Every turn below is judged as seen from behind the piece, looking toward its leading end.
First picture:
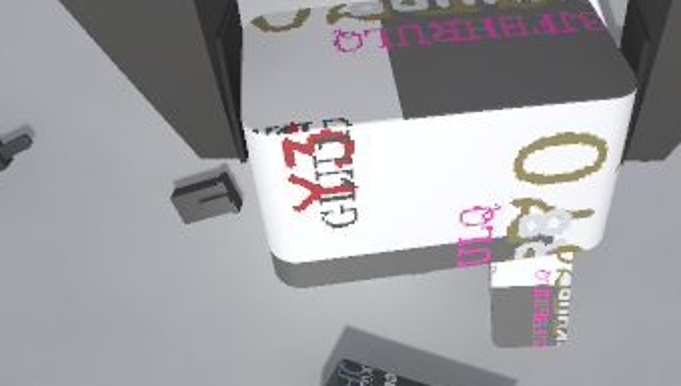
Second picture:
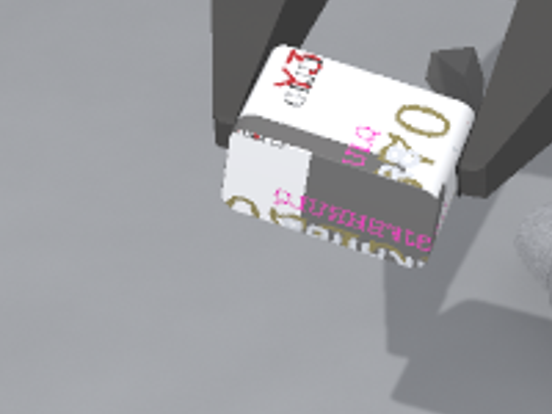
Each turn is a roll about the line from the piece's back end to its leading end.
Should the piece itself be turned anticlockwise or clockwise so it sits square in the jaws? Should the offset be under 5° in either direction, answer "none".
clockwise
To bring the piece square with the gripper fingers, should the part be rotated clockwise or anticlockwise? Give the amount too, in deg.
clockwise, 10.2°
